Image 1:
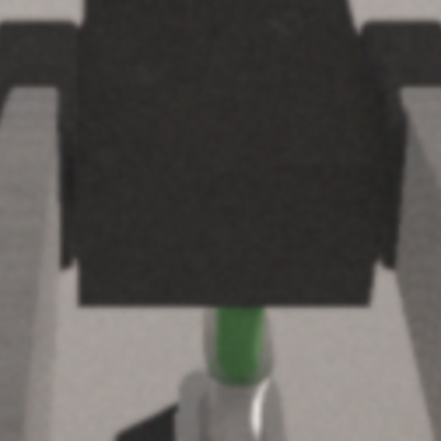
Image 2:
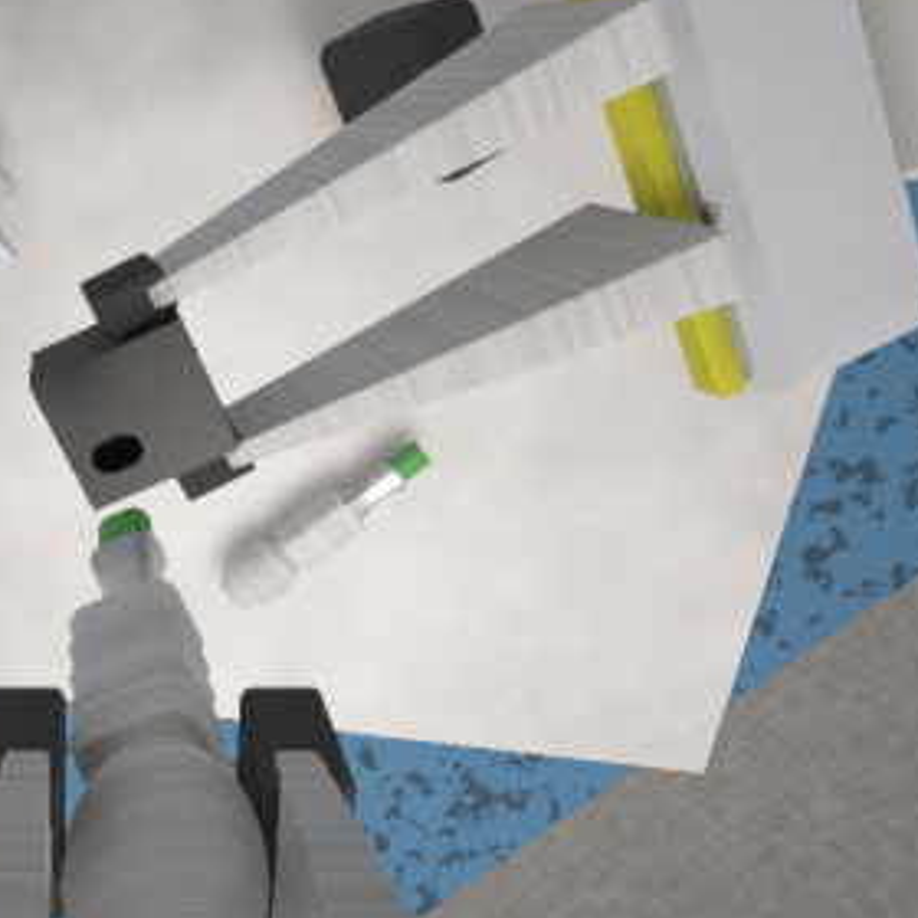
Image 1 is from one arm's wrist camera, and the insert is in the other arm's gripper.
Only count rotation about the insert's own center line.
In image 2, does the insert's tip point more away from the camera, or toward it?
Away
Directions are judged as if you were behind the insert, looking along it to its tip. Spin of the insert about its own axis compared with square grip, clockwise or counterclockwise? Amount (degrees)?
Counterclockwise, 26°
